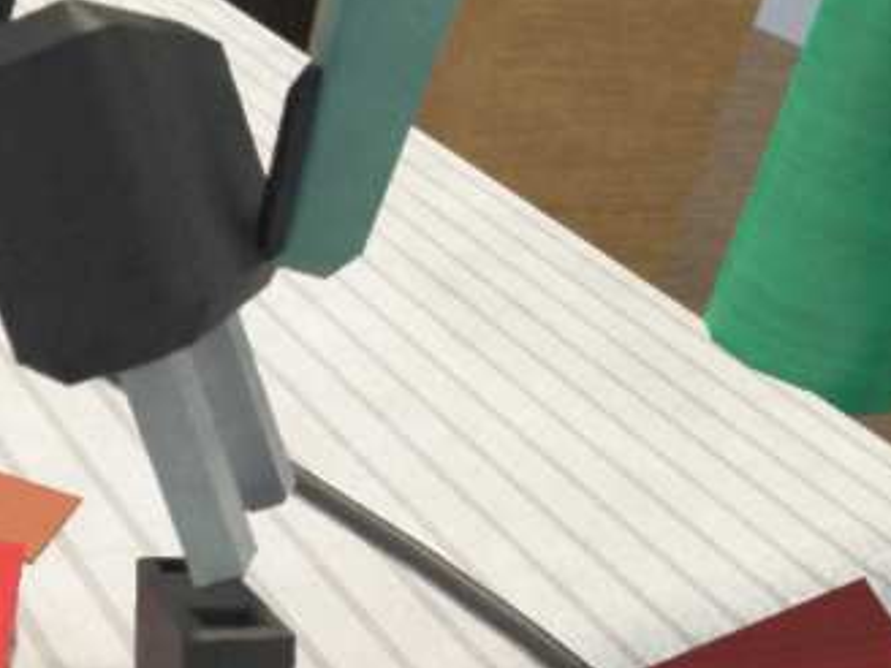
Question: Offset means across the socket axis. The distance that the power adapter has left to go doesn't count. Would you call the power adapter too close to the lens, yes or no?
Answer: No

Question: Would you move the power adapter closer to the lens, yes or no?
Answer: Yes

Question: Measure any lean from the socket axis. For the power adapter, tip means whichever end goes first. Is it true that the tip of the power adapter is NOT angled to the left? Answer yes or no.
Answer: yes

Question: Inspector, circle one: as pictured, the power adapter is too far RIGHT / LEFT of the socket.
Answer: Right

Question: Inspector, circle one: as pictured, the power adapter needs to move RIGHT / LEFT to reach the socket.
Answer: Left

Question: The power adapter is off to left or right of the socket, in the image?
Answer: Right

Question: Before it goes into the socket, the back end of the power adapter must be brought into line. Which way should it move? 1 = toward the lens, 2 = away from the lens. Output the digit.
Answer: 2

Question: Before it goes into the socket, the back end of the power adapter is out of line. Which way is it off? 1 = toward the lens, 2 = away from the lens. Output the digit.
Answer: 1
